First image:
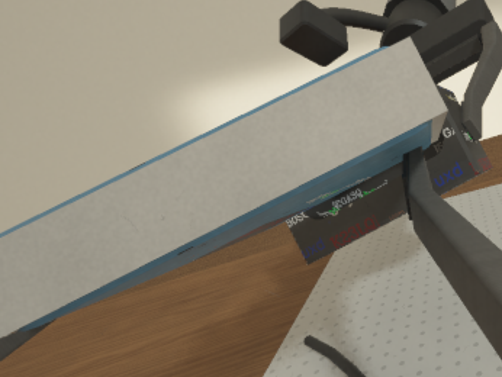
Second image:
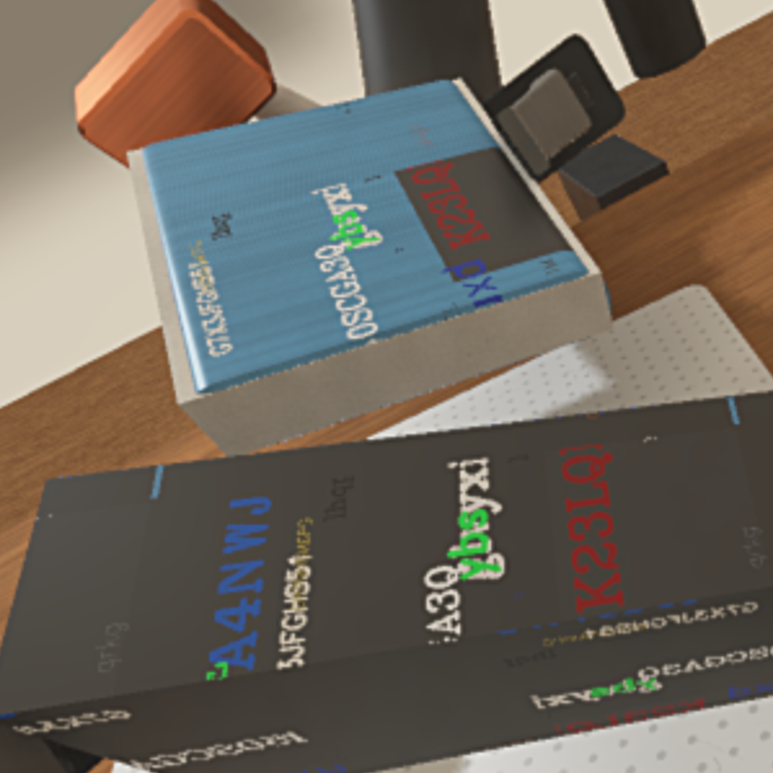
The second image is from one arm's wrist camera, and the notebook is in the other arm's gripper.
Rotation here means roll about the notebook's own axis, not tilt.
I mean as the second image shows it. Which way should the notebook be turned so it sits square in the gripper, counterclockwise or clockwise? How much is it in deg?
counterclockwise, 20°
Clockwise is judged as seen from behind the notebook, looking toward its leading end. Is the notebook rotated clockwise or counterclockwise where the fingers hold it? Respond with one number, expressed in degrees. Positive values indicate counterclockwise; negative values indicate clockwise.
20
